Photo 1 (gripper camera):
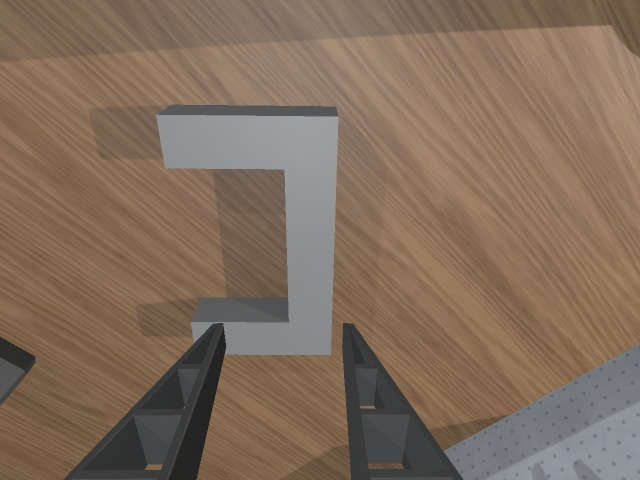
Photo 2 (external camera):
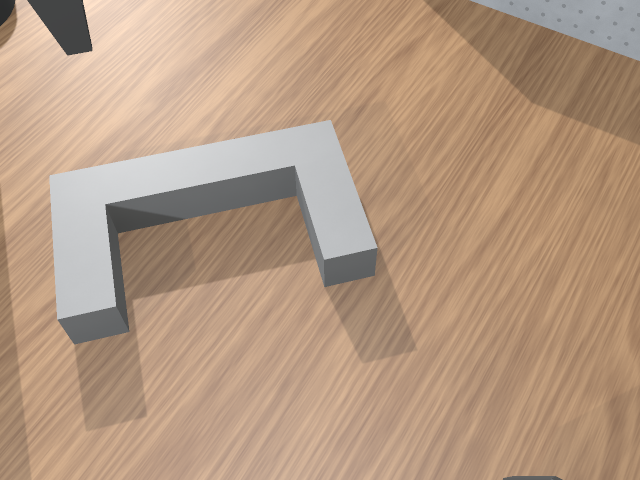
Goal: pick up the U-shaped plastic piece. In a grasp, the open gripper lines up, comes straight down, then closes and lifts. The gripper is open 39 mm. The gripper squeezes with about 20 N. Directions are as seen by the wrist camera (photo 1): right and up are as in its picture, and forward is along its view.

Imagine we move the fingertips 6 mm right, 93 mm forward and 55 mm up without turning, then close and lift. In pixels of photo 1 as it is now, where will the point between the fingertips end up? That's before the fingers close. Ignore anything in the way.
[308, 197]

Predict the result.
The fingers miss it, and close on air.
